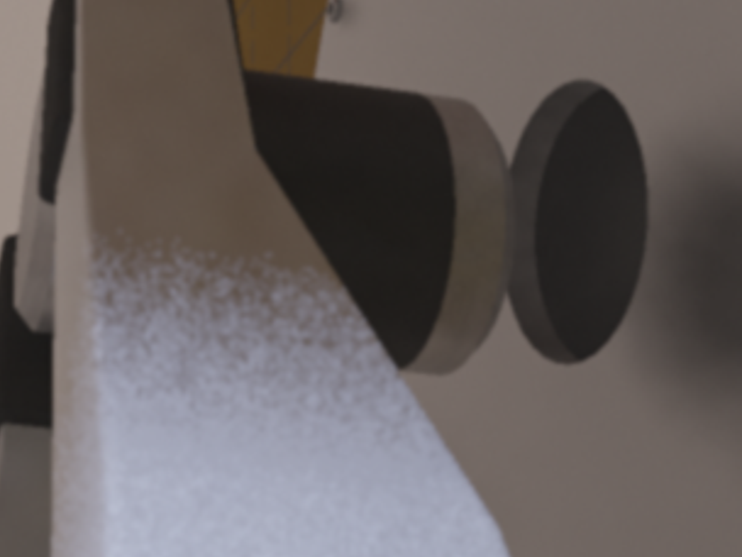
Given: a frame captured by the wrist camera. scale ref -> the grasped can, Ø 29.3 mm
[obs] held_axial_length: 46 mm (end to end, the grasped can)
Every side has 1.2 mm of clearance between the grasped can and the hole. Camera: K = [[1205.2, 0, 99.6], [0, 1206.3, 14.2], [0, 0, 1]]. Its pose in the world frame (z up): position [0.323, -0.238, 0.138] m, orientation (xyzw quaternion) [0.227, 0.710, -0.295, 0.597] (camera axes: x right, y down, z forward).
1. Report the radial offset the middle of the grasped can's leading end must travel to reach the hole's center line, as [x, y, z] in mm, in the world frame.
[1.0, -5.0, 0.0]

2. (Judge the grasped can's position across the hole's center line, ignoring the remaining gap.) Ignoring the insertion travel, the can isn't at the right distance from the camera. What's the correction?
Move it farther from the camera.

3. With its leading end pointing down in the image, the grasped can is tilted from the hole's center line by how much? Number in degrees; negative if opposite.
-0.6

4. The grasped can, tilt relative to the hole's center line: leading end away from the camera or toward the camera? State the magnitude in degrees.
toward, 0.5°

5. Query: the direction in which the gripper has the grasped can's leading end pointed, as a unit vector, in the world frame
[-0.01, 0.00, -1.00]

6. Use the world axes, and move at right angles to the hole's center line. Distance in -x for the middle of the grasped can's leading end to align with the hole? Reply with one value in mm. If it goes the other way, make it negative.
-1.0

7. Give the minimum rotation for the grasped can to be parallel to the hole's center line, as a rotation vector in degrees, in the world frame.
[0, -1, 0]

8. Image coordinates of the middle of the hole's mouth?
(566, 219)

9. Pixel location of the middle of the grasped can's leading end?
(460, 236)

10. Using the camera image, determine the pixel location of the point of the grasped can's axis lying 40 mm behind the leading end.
(92, 190)

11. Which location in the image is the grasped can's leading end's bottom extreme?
(450, 356)

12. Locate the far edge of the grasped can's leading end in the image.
(415, 228)

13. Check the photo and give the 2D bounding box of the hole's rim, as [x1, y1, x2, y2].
[500, 79, 648, 364]

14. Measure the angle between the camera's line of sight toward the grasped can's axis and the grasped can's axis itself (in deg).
66.3°

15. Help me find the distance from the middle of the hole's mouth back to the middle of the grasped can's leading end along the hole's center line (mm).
13.9 mm

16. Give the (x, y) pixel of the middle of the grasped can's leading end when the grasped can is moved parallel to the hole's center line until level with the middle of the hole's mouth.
(581, 252)

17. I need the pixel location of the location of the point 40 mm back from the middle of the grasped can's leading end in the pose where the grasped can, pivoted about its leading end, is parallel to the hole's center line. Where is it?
(93, 187)
